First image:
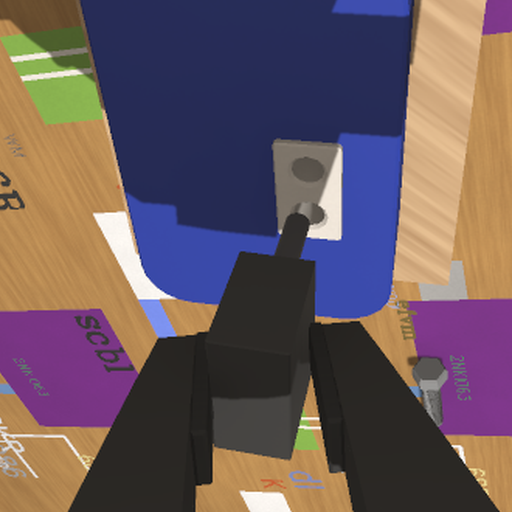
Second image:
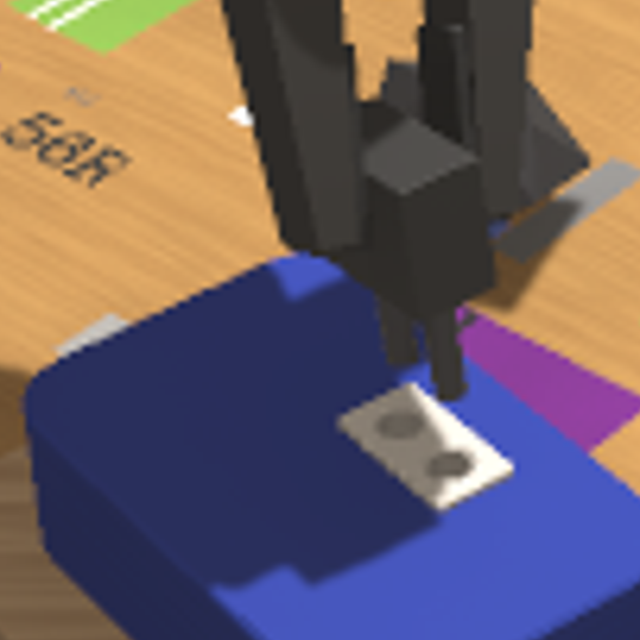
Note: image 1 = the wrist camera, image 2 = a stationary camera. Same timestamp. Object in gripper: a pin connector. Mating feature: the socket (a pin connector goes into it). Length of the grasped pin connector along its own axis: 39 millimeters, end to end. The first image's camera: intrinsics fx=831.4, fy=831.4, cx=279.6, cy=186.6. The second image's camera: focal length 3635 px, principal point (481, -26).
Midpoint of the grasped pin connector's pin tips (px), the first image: (297, 247)
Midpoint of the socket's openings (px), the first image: (308, 194)
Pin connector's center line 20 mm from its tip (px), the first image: (275, 319)
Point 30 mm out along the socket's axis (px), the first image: (282, 308)
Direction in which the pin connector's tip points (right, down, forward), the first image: [0.21, -0.57, 0.80]
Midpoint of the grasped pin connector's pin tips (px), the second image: (427, 375)
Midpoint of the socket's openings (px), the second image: (424, 441)
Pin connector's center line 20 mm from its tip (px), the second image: (406, 258)
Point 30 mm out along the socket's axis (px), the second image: (414, 277)
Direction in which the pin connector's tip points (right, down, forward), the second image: [0.13, 0.87, 0.47]
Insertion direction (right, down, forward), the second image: [0.04, 0.84, 0.54]
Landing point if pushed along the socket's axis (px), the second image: (431, 447)
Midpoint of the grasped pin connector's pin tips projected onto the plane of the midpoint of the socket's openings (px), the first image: (308, 200)

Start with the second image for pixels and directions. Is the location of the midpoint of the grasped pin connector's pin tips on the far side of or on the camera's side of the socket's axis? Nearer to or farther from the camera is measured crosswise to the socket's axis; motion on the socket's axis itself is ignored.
Camera's side

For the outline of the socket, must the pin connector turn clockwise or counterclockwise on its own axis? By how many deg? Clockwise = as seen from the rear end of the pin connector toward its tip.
1 degree counterclockwise

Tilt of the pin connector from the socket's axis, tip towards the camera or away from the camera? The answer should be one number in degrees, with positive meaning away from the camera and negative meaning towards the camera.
-5

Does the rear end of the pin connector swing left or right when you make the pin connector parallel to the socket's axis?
Right

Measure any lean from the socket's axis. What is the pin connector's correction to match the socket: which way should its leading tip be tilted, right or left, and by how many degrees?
Left, 5 degrees

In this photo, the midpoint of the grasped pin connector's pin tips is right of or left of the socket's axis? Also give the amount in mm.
0.9 mm right

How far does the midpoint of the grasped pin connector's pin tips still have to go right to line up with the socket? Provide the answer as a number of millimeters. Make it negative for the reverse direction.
-0.9
